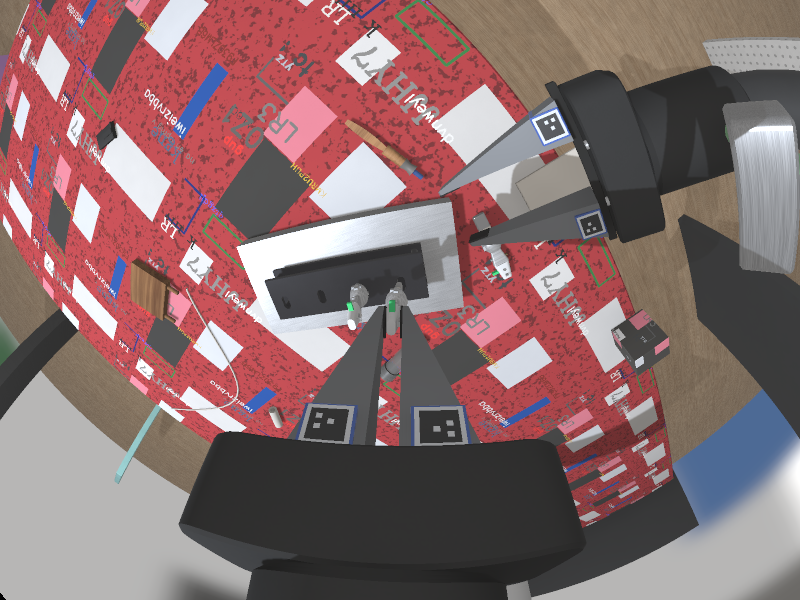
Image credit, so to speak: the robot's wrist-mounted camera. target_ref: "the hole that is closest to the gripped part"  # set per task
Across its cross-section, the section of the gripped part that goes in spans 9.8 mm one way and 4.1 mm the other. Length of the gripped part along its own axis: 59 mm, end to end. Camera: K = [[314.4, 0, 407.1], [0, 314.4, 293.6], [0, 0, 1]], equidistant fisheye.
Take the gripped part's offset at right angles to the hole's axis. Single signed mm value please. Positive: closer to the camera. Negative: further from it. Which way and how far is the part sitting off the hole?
4.7

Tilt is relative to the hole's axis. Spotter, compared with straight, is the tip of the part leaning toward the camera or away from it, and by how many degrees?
Away from the camera, 11°

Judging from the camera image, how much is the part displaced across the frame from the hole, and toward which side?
1.5 mm toward the left

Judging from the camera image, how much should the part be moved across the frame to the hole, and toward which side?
1.5 mm toward the right

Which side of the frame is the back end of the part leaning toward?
Left

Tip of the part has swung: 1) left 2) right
2

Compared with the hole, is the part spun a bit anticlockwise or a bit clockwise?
clockwise
